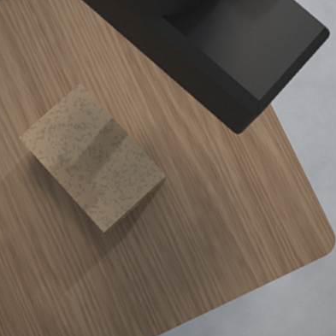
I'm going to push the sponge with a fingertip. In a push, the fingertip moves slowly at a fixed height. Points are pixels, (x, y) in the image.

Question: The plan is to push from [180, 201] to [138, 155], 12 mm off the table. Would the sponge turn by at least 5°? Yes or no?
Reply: Yes
